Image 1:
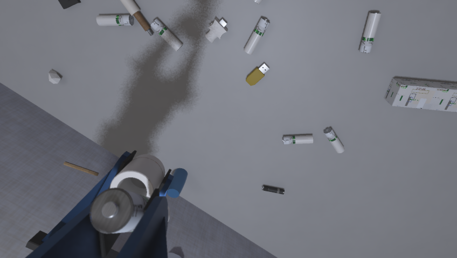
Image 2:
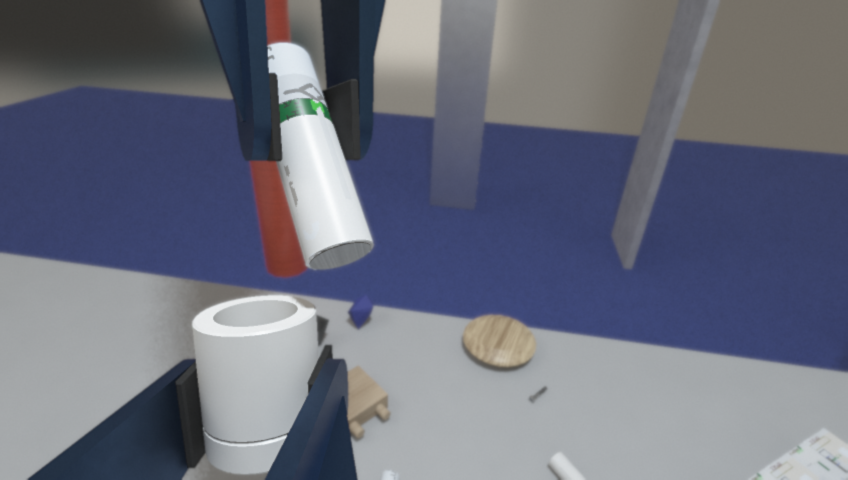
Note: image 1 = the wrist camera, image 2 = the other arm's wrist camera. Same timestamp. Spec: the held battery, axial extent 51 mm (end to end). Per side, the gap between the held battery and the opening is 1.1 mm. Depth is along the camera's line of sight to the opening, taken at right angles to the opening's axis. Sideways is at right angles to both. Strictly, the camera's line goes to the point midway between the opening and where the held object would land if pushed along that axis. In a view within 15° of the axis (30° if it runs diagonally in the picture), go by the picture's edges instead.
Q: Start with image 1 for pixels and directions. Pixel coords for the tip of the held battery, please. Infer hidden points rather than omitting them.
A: (156, 215)

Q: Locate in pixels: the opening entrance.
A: (131, 191)

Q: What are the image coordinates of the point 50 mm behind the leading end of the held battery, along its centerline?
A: (111, 209)

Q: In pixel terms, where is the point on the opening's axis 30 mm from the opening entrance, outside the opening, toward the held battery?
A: (107, 223)

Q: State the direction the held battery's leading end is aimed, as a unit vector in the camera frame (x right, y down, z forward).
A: [0.03, 0.36, 0.93]

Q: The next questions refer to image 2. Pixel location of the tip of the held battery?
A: (340, 256)

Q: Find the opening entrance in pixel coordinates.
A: (256, 312)

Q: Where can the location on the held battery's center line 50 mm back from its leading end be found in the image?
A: (280, 64)

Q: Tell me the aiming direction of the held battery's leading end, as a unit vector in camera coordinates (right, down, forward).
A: [0.34, 0.90, -0.29]

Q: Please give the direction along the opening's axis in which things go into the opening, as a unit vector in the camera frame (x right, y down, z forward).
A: [0.01, 0.98, 0.18]

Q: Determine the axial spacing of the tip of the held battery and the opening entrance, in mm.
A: 11 mm

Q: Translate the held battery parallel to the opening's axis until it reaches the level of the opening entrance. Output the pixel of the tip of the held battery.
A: (343, 309)

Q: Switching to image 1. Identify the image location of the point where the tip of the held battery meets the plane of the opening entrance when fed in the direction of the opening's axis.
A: (161, 203)

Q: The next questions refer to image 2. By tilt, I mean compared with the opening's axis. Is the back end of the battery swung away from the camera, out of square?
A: Yes

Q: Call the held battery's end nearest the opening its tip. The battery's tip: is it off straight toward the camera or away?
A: Toward, by 32°.

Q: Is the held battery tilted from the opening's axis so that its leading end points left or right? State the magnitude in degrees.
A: right, 11°

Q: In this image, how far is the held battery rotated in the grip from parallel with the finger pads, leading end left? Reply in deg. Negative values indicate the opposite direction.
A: -3

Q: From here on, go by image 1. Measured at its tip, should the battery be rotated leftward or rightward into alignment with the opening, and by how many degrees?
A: Leftward, 19°

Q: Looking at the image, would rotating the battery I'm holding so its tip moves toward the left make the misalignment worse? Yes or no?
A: No
